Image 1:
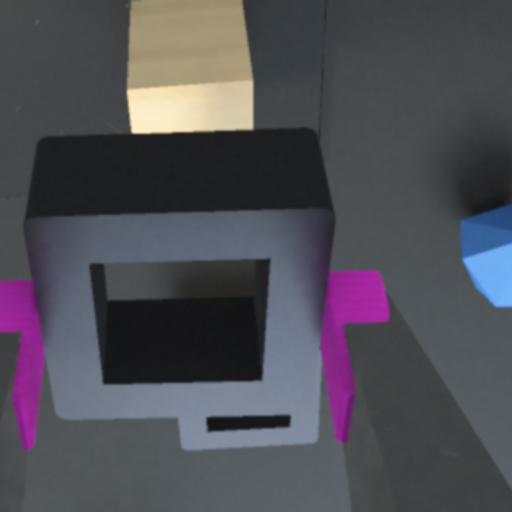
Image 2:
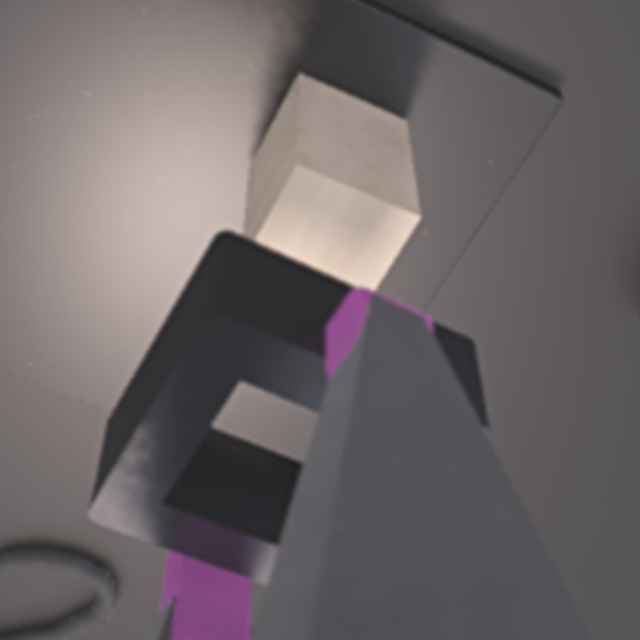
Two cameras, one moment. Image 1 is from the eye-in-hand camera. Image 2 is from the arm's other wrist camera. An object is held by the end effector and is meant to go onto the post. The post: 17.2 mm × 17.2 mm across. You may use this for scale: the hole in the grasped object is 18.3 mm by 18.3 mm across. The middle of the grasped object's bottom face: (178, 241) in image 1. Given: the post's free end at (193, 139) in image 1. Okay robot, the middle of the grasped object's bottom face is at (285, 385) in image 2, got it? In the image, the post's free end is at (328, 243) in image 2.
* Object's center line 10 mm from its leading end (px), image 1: (180, 298)
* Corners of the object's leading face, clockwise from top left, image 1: (34, 135), (319, 125), (298, 329), (65, 335)
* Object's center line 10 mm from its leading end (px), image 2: (283, 448)
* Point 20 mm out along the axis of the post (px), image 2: (330, 338)
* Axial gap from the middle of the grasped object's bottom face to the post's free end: 28.3 mm
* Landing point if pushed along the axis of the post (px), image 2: (289, 243)
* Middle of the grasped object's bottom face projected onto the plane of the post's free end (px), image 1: (175, 113)
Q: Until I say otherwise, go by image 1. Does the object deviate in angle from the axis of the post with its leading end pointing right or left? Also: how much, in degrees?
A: 0°
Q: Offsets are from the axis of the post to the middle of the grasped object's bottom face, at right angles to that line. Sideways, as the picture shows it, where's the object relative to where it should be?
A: Too far left
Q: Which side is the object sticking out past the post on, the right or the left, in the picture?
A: left
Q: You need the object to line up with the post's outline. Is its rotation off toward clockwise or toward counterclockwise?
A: It's off toward clockwise.
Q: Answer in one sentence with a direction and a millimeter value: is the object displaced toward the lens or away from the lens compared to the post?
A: It is displaced 4.4 mm toward the lens.
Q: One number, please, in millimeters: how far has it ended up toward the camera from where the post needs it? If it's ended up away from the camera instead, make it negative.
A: +4.4 mm
